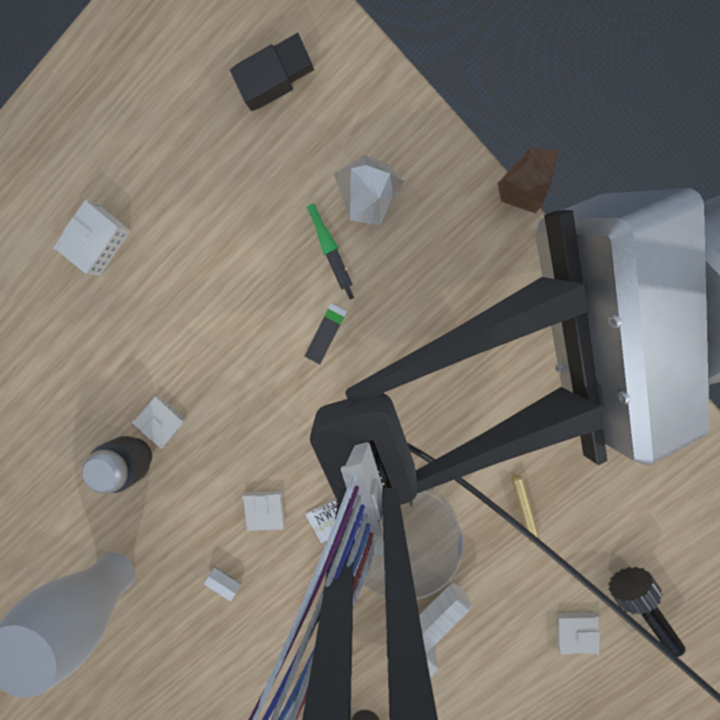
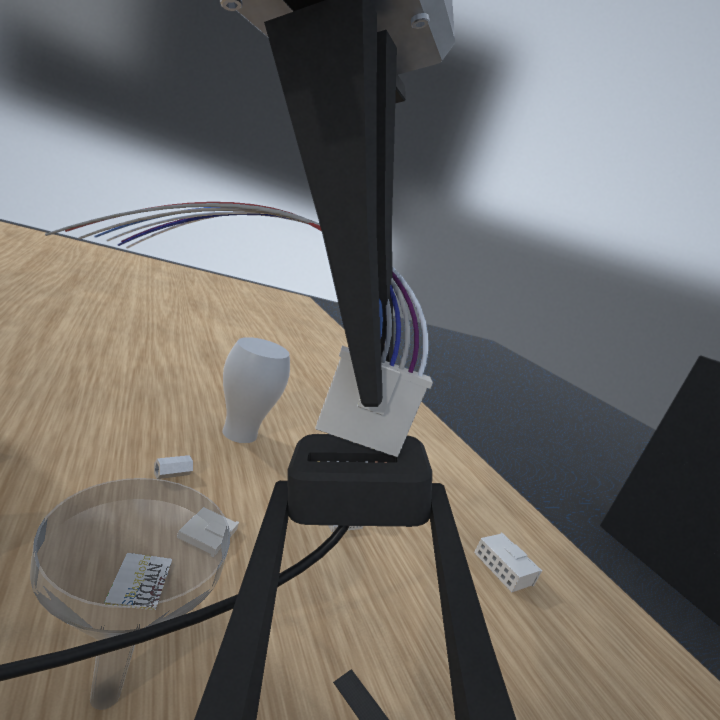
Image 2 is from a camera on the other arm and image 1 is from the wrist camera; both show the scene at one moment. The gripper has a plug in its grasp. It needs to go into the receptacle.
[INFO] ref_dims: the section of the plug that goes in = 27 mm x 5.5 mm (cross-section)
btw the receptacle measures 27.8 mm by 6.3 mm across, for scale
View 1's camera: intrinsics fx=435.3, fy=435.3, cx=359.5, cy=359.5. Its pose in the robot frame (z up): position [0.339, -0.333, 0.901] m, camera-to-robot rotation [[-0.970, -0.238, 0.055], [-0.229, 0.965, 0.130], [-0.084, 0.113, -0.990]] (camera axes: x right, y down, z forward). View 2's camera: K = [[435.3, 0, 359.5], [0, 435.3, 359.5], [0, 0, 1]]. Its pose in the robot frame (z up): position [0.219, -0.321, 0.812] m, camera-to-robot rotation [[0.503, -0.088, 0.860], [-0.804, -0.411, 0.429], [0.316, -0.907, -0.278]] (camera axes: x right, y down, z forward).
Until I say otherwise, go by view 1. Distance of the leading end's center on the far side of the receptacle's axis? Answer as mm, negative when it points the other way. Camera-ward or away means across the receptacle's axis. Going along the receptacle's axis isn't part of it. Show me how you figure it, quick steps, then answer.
View 1: leading end at (372,479), receptacle at (377,471)
View 2: leading end at (356,439), receptacle at (352,457)
Let g be the gap along the axis, d the offset away from view 1's camera, and s the offset to the right in view 1
s ≈ -1.7 mm
In view 1 it looks 2.7 mm out along the axis: 0.63 g + 0.78 d + 0.01 s = 2.7
In view 2 it looks 5.3 mm out along the axis: 0.9 g + 0.15 d - 0.41 s = 5.3
Solving: g = 5.2 mm, d = -0.7 mm
Final answer: -0.7
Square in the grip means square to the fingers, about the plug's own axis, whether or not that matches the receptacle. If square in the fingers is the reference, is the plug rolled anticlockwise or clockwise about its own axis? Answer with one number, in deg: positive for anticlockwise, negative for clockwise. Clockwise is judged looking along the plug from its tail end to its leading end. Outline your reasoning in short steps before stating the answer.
Across its leading end, its midline runs from (365,480) to (379,477)
Square in the fingers, that would run from (364,478) to (379,479)
So it's rolled about 17° anticlockwise
Final answer: 17
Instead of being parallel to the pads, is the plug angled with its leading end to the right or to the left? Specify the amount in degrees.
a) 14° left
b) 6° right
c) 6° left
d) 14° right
b
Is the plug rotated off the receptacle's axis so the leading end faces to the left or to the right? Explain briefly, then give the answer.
Leading end at (372,479)
20 mm back along its center line: (366,502)
If it were straight, that would be at (371,520)
The difference has a component of 5.1 px to the left
At about 3.17 px/mm, that's 5.1 / 3.17 = 1.6 mm
Its tail end leans asin(1.6 / 20) = 5° that way, so its leading end points to the right
Final answer: Right
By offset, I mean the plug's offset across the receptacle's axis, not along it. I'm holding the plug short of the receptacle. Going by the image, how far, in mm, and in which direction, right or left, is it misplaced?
1.7 mm, left
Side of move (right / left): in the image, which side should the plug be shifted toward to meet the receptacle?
Right
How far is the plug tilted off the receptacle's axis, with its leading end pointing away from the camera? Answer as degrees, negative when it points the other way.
19
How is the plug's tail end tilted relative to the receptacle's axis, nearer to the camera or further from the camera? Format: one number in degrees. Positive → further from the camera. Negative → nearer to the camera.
-19
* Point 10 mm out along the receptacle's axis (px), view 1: (376,489)
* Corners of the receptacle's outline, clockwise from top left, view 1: (356,443), (373,439), (396,497), (380,501)
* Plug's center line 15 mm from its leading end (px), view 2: (373,397)
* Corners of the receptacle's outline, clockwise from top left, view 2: (308,452), (396,453), (397,462), (306,461)
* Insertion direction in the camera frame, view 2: [-0.01, 0.97, 0.23]
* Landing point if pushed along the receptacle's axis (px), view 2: (356,455)
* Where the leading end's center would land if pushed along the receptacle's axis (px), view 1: (372,469)
